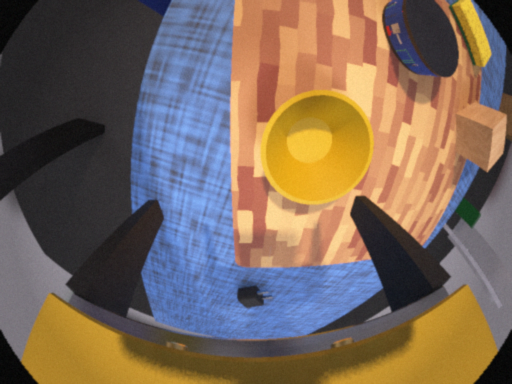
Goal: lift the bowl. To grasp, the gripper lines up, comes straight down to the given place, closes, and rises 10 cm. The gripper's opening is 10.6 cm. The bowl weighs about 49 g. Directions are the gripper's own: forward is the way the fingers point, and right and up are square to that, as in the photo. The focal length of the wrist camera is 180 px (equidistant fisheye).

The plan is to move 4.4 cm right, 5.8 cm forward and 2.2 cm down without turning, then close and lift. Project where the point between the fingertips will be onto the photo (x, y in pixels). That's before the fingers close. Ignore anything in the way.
(307, 187)

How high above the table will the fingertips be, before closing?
1.7 cm

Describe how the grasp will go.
It slips out as the fingers close.

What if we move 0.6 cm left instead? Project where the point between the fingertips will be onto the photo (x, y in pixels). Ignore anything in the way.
(244, 208)

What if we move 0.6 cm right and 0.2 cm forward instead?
(269, 205)

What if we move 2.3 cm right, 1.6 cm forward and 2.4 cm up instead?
(298, 151)

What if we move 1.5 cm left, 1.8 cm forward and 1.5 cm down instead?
(233, 211)

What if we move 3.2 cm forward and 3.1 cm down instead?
(257, 215)

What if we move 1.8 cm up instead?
(256, 176)
